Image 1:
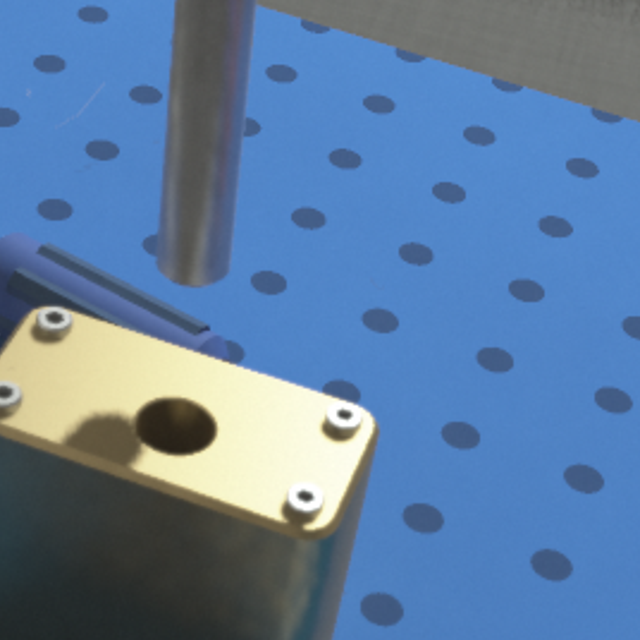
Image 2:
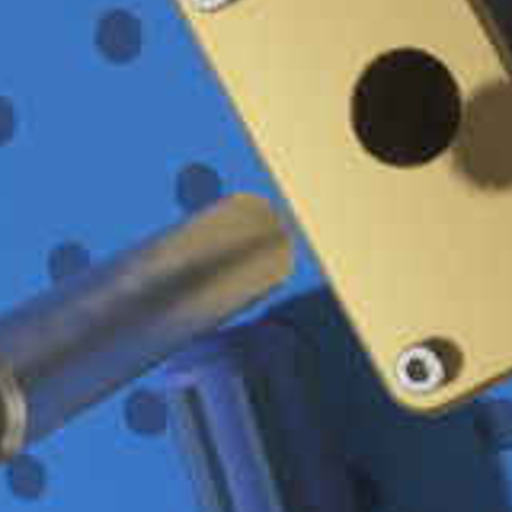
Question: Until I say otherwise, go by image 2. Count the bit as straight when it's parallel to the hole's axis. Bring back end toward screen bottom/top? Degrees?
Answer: Toward screen top, 5°

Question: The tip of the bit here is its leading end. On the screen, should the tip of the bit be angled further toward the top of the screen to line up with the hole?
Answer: No

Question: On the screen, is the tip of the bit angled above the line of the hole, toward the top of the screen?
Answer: Yes

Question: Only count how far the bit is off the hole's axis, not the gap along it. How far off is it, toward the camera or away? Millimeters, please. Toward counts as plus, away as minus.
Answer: -13.6 mm

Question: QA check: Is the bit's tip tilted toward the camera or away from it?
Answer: The tip is tilted 4° toward the camera.

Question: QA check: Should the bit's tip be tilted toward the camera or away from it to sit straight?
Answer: The tip should be tilted 4° away from the camera.

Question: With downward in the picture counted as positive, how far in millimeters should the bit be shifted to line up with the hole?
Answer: -7.8 mm
